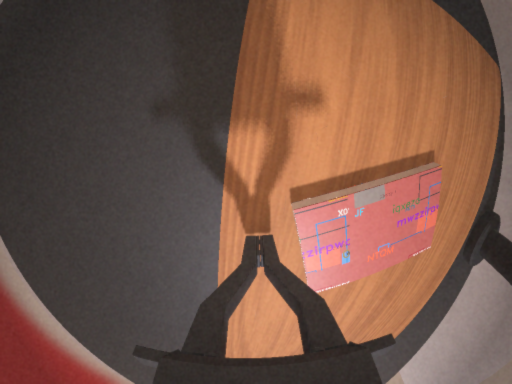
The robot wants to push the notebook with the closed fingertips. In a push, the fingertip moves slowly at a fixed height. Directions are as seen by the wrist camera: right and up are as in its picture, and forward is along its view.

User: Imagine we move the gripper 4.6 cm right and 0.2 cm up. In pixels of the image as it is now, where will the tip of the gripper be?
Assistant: [320, 237]

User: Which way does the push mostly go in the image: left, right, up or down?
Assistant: right

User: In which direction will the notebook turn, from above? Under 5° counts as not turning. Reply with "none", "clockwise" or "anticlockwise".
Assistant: none
